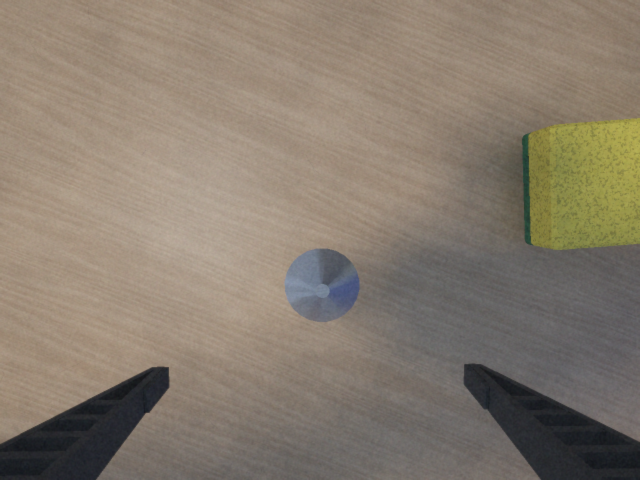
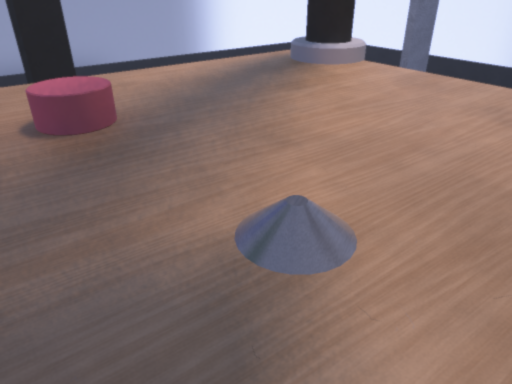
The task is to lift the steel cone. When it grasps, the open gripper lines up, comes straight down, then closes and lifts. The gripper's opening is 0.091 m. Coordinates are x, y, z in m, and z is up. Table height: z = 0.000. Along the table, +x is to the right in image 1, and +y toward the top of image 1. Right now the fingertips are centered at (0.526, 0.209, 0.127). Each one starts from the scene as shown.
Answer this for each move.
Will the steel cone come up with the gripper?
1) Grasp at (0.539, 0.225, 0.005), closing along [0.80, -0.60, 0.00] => No
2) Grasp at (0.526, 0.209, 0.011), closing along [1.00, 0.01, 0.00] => No
